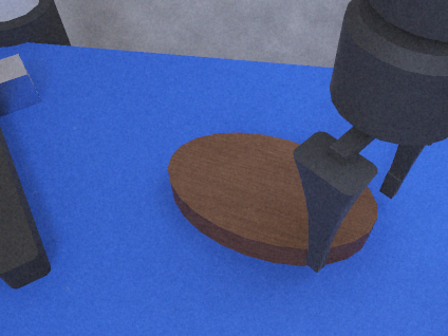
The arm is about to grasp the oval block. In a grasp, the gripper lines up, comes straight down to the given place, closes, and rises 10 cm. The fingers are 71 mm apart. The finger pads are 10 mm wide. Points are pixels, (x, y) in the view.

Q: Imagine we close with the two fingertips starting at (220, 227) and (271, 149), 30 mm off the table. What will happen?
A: The fingers miss it, and close on air.
